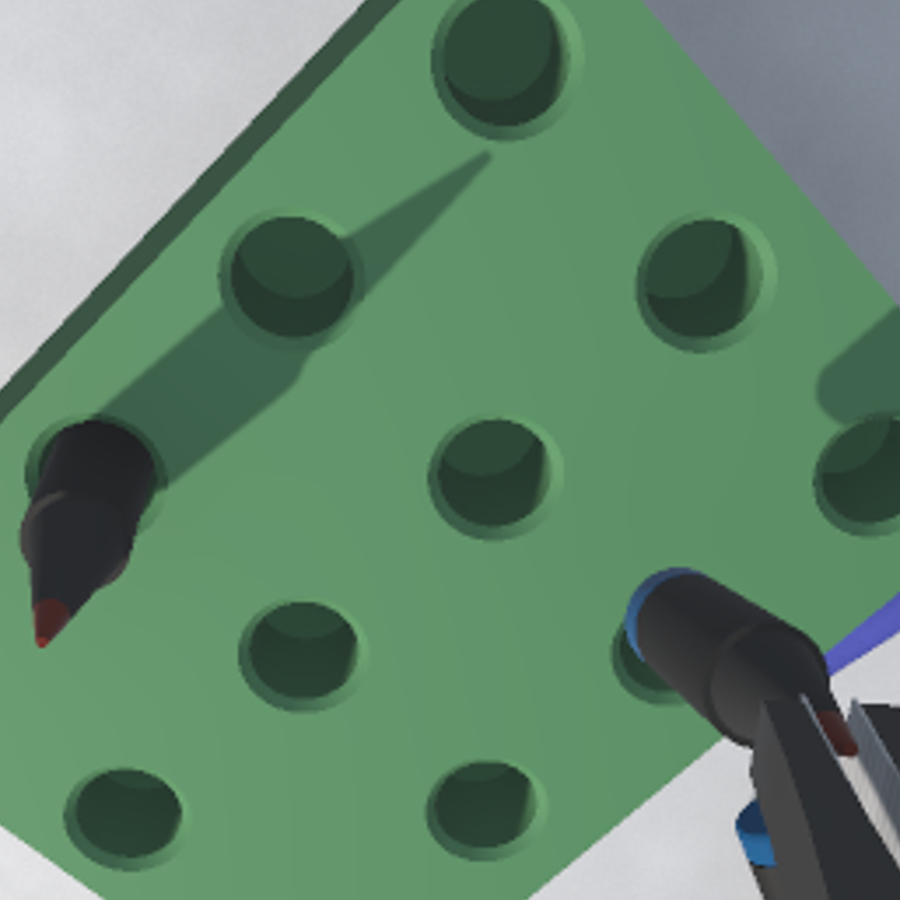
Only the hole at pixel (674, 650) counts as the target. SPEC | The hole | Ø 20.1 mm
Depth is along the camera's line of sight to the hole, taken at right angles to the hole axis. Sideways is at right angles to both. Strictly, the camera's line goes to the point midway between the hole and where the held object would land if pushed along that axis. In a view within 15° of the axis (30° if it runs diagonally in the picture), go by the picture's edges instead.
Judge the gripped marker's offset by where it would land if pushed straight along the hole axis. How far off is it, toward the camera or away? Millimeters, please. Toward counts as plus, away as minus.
+23.0 mm

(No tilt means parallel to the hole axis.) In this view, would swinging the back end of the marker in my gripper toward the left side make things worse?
No

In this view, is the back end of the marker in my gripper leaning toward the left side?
No

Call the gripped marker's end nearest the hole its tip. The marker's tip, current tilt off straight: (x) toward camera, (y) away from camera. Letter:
y

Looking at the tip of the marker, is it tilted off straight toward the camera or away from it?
Away
